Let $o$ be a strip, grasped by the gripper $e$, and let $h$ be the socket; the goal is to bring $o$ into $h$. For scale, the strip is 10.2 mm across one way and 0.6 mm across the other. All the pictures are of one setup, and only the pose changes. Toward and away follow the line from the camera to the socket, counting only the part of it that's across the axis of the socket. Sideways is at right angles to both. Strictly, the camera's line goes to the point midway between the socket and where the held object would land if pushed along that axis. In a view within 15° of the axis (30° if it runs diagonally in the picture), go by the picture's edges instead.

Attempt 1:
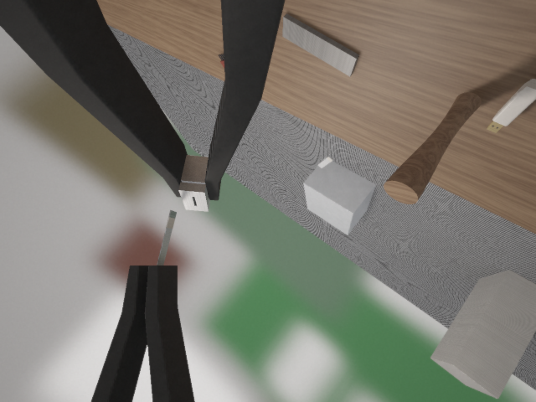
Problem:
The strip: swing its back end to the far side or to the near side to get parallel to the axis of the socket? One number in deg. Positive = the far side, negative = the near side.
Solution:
-22
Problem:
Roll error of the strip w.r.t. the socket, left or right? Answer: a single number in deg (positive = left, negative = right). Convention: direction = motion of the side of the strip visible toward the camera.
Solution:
2
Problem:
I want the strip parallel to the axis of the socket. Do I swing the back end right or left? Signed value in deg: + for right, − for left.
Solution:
2
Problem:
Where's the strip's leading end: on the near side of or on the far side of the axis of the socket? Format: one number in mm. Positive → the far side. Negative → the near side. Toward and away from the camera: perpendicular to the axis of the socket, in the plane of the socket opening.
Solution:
8.8
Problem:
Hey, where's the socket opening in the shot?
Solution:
[194, 201]
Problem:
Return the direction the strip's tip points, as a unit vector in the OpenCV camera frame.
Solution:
[0.20, -0.97, 0.11]

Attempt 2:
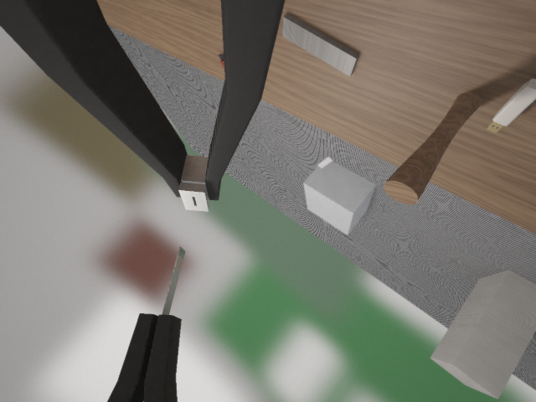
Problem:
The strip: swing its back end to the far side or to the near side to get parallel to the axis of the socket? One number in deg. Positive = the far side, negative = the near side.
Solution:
-6
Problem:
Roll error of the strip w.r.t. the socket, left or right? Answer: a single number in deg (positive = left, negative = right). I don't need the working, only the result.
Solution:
2
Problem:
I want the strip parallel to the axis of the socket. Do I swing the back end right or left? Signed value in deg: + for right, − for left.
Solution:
3
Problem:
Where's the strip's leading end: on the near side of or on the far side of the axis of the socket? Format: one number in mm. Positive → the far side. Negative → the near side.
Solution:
-4.9
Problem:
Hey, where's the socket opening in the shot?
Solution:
[194, 201]
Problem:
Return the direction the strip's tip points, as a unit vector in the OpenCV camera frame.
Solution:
[0.14, -0.92, 0.37]

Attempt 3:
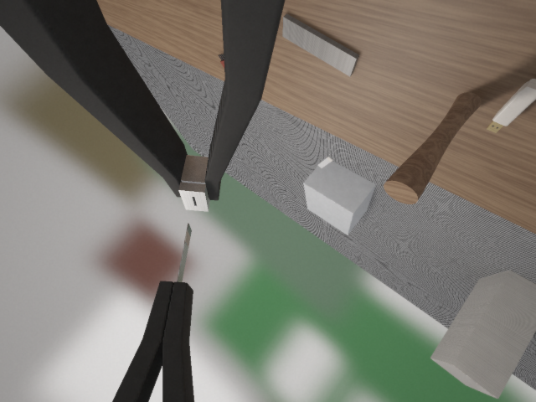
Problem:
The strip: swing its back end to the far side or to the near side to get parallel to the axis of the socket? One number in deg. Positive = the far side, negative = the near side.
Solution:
0
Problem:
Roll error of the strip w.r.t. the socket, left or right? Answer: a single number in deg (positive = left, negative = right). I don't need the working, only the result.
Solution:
0
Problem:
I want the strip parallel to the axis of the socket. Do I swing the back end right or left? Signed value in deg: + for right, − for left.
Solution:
0
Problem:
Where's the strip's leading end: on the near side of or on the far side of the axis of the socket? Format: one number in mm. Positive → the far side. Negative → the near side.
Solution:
0.0
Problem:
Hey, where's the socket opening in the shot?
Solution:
[194, 201]
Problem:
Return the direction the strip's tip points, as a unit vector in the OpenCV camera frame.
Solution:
[0.05, -0.89, 0.45]
